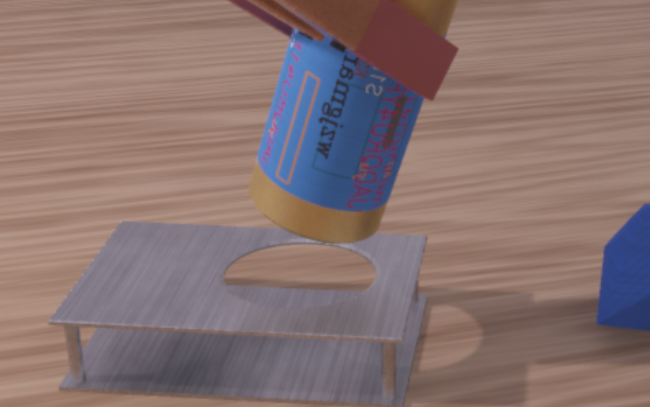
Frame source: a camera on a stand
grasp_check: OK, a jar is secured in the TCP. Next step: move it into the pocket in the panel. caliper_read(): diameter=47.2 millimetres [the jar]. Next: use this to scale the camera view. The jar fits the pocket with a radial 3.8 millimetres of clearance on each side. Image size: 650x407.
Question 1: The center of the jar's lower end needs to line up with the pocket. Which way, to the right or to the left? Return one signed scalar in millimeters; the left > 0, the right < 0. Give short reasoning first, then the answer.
Lower end at (313, 209), pocket at (300, 271)
Gap along the axis ≈ 25.2 mm
Pushed straight in, it lands at (316, 274)
Its miss has a component of 16.1 px to the right
Scale that way ≈ 2.8 px/mm
Offset = 16.1 / 2.8 = 5.8 mm
Answer: +5.8

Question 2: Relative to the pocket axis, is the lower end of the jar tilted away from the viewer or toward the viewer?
away

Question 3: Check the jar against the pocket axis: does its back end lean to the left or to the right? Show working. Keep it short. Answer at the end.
Lower end at (313, 209)
50 mm back along its center line: (353, 81)
If it were straight, that would be at (307, 69)
The difference has a component of 45.6 px to the right
At about 3.04 px/mm, that's 45.6 / 3.04 = 15.0 mm
Its back end leans asin(15.0 / 50) = 17° that way, so its lower end points to the left
Answer: right

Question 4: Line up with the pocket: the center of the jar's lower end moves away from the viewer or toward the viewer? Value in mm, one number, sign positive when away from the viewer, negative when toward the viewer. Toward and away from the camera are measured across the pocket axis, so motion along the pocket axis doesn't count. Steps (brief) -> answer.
Lower end at (313, 209), pocket at (300, 271)
Gap along the axis ≈ 25.2 mm
Pushed straight in, it lands at (316, 274)
Its miss has a component of 3.3 px toward the viewer
Scale that way ≈ 1.21 px/mm
Offset = 3.3 / 1.21 = 2.7 mm
Answer: +2.7

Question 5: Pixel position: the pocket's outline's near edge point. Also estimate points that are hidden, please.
(301, 306)

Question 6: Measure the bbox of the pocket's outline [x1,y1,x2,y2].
[223, 240, 376, 306]

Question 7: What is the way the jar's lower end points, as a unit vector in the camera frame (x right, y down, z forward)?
[-0.33, 0.77, 0.54]

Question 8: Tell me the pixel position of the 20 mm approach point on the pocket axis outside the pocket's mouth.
(297, 220)

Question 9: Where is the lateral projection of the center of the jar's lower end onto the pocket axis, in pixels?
(296, 206)
